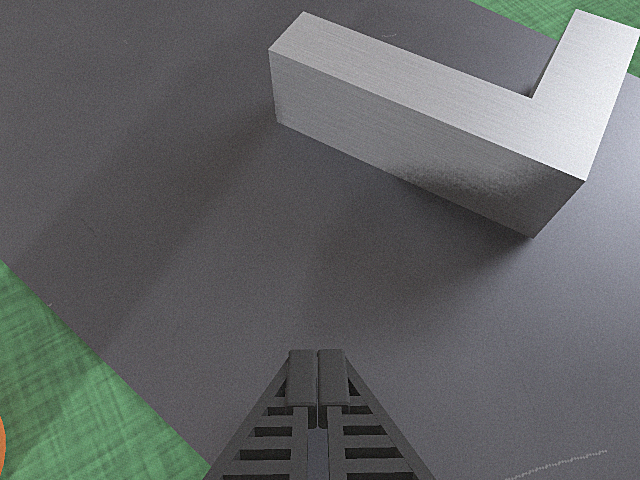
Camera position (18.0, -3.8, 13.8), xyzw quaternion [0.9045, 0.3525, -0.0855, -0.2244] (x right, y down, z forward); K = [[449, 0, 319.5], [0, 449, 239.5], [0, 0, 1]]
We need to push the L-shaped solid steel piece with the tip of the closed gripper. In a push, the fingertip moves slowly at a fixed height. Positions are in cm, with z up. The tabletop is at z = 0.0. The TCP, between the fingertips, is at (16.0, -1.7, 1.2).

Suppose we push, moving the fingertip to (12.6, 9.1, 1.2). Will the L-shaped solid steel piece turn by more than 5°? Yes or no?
Yes
